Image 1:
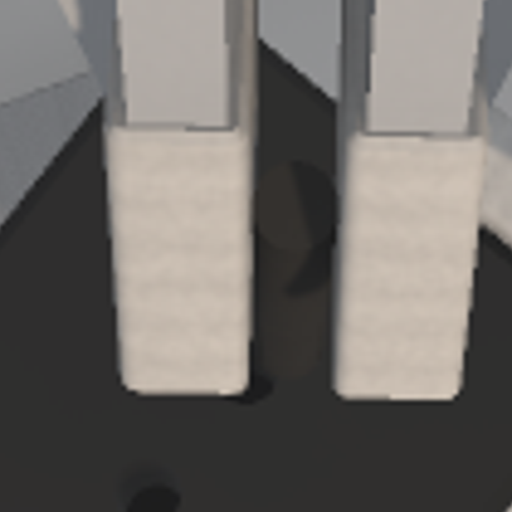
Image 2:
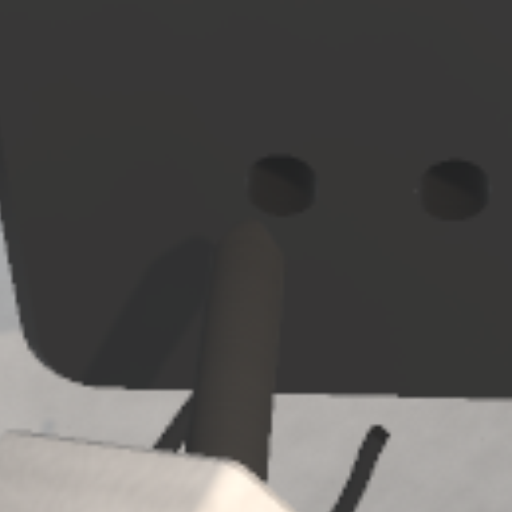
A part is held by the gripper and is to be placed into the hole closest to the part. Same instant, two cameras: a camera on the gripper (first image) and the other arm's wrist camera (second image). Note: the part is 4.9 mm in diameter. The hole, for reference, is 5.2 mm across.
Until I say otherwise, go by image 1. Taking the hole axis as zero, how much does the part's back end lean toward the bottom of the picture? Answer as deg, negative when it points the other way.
-1
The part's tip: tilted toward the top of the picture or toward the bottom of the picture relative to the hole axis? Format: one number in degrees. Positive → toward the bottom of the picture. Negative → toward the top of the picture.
1
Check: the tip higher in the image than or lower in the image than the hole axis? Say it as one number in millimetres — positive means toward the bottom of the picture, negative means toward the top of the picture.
0.6
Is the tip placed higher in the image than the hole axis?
no
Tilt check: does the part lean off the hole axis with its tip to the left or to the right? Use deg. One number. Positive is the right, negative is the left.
0
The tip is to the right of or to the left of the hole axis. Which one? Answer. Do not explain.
right
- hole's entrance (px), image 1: [245, 369]
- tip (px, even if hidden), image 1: [288, 353]
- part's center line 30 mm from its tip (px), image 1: [294, 233]
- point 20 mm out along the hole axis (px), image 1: [240, 305]
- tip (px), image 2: [250, 232]
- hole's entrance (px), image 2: [281, 186]
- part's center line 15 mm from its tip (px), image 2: [232, 398]
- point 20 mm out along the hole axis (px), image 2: [266, 393]
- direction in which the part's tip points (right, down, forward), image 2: [0.03, -0.82, 0.57]
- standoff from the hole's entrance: 8.4 mm
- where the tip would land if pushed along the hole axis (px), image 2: [257, 150]
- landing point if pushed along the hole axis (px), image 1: [288, 377]
